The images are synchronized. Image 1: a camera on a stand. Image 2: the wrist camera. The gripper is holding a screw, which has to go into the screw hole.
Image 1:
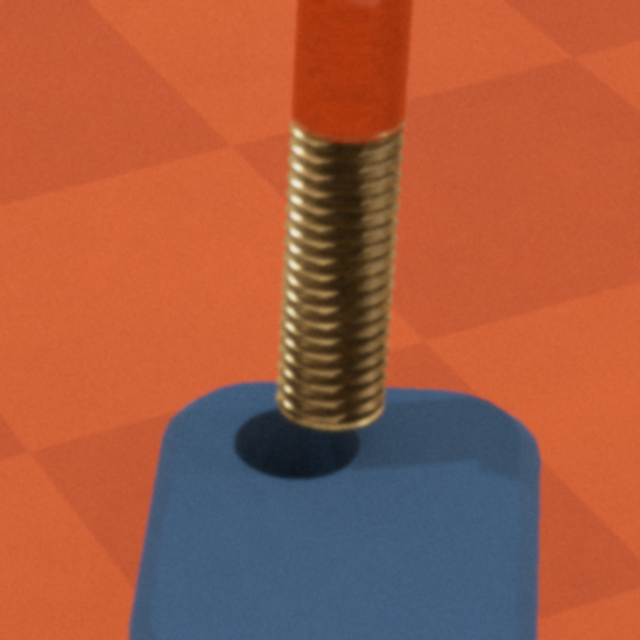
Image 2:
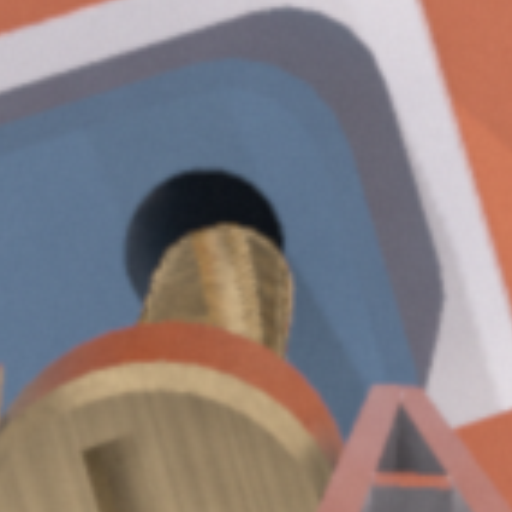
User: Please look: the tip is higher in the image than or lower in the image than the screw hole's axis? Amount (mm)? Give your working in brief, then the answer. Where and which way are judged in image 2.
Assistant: Tip at [222, 296], screw hole at [204, 250]
Gap along the axis ≈ 3.6 mm
Pushed straight in, it lands at [229, 285]
Its miss has a component of 35.5 px down in the image
Scale that way ≈ 14.41 px/mm
Offset = 35.5 / 14.41 = 2.5 mm
Answer: 2.5 mm lower

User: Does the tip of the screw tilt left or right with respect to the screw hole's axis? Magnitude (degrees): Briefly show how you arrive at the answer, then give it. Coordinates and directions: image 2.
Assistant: Tip at [222, 296]
30 mm back along its center line: [191, 412]
If it were straight, that would be at [151, 412]
The difference has a component of 40.3 px right
At about 17.44 px/mm, that's 40.3 / 17.44 = 2.3 mm
Its rear end leans asin(2.3 / 30) = 4° that way, so its tip points left
Answer: 4° left
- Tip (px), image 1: [330, 406]
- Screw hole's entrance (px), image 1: [296, 443]
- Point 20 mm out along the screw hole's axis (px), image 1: [300, 258]
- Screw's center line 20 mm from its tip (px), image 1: [342, 211]
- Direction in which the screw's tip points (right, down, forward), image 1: [0.03, 0.85, 0.53]
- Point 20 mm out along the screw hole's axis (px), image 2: [158, 314]
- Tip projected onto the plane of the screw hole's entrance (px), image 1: [329, 438]

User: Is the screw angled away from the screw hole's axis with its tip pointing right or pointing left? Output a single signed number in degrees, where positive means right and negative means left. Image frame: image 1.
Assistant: -2

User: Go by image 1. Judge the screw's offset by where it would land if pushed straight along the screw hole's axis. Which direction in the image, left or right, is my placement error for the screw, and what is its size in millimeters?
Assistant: Right, 2.9 mm

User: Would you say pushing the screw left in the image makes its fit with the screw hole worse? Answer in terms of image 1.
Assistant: No
